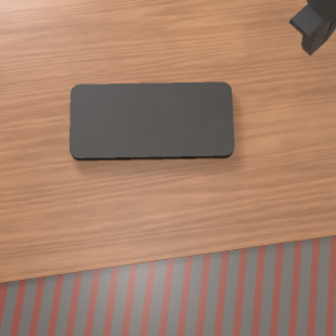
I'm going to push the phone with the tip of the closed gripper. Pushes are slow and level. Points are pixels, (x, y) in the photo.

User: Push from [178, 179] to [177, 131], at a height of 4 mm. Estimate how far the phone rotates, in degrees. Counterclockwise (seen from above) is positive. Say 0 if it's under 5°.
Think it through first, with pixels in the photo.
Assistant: In the photo, it goes mostly up.
The center of mass is at [151, 121].
The push's line passes right of the center of mass.
Pushing up, right of the center of mass, turns it counterclockwise.
Answer: 21
